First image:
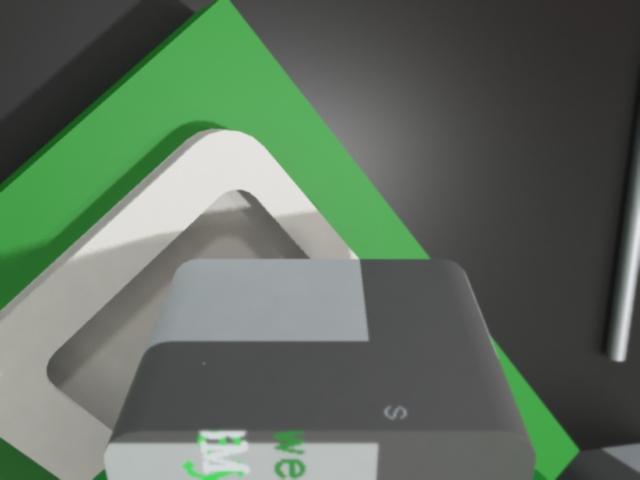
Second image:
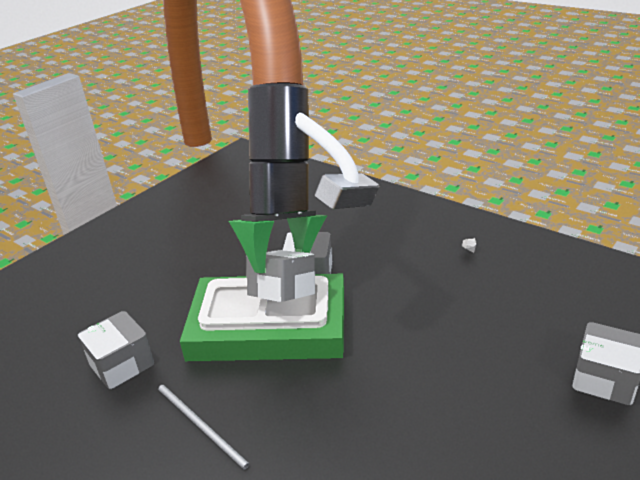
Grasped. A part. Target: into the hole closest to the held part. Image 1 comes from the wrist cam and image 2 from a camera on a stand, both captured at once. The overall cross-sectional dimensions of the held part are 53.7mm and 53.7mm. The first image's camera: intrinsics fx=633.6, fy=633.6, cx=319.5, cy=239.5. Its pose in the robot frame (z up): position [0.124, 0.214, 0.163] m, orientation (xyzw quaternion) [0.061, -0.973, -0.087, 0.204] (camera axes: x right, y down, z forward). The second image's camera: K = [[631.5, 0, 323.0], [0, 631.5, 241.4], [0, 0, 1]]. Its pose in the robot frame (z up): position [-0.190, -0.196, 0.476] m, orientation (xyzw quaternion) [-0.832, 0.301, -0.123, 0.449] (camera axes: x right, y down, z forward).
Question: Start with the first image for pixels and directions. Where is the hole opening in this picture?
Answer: [230, 357]

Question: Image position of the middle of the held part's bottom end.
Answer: [319, 376]

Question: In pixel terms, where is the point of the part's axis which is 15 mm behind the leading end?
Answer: [319, 431]

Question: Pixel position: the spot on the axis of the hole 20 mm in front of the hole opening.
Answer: [258, 396]

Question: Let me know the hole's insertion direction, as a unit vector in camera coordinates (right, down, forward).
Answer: [-0.39, -0.19, 0.90]

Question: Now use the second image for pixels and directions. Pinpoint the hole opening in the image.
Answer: [291, 299]

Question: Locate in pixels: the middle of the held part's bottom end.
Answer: [281, 294]

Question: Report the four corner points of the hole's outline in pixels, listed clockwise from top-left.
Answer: [269, 284], [317, 283], [315, 315], [264, 316]

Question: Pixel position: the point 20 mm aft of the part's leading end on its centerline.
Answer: [280, 275]

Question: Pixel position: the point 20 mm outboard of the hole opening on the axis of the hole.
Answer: [290, 284]

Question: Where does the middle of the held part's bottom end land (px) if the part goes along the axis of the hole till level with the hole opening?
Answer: [282, 306]

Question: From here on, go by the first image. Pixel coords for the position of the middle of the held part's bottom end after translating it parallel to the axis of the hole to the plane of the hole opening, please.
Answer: [291, 347]

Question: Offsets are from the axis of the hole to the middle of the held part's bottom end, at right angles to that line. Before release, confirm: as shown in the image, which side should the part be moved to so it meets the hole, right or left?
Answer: Left

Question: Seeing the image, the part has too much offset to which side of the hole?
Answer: The right

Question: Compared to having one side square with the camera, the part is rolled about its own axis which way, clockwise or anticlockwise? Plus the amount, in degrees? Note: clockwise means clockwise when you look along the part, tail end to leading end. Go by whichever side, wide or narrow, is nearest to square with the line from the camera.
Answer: 0 degrees

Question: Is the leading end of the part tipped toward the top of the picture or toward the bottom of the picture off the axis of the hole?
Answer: Up

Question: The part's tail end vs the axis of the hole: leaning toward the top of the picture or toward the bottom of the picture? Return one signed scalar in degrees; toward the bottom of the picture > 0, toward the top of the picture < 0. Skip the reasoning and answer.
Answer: 16

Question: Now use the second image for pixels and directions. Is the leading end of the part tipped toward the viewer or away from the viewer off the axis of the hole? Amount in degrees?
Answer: 27 degrees toward

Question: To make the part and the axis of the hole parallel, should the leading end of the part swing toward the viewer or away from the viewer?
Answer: Away
